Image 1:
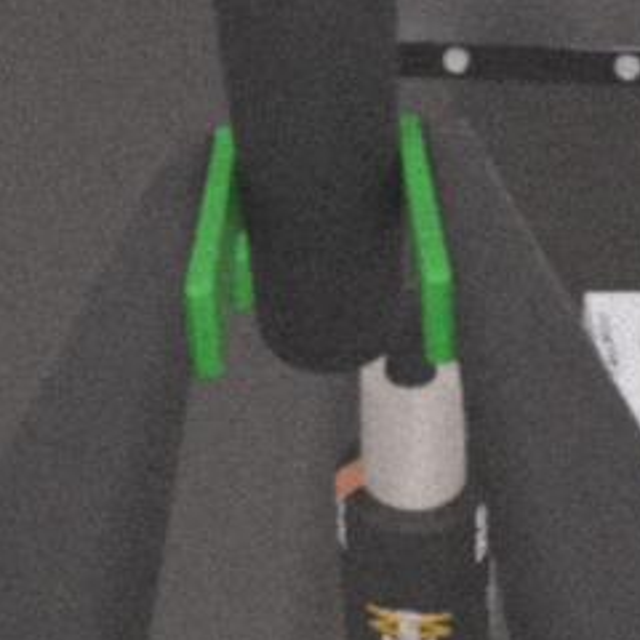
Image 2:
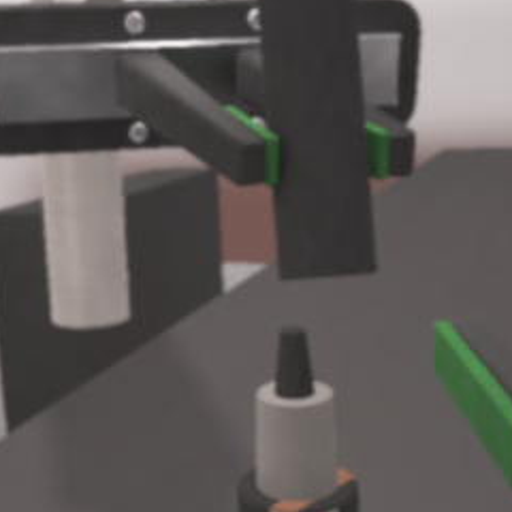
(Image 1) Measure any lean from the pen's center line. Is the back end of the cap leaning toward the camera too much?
Yes

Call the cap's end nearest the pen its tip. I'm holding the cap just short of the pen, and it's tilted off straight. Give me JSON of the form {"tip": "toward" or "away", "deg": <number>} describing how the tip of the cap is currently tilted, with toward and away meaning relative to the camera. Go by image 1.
{"tip": "away", "deg": 14}

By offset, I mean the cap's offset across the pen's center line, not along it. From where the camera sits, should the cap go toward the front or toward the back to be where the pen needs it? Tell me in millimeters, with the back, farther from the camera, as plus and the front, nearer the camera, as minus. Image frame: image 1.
+9.8 mm

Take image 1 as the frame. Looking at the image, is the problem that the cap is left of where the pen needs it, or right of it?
It's left of it.
